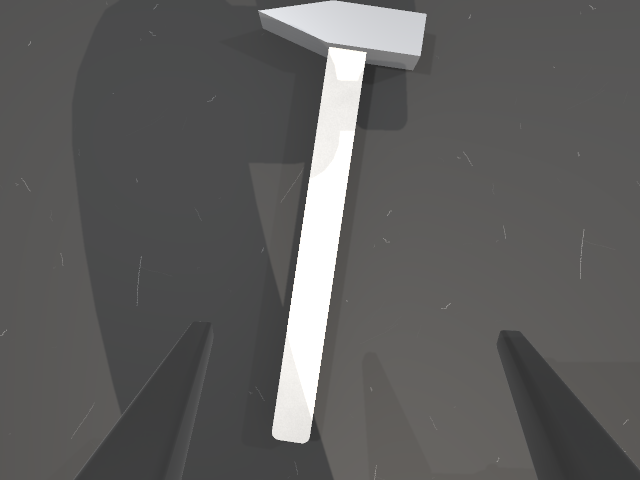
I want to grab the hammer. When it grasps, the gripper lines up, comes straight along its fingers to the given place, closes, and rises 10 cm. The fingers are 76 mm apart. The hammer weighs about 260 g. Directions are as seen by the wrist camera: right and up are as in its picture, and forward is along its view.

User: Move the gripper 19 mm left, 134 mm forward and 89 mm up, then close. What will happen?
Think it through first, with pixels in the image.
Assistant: Open fingertips: (227, 113) and (374, 117)
Their height above the table: 5 mm
Way in: clear.
The fingers overlap it by 15 mm from their tips.
Width at the pads: 25 mm
Once gripped, the pads press on it about 20° from head-on.
Weight: about 260 g
Center of mass: (350, 62)
That's more twist than the pads can resist.
Answer: It swings in the fingers, since they grip too far from its center of mass.
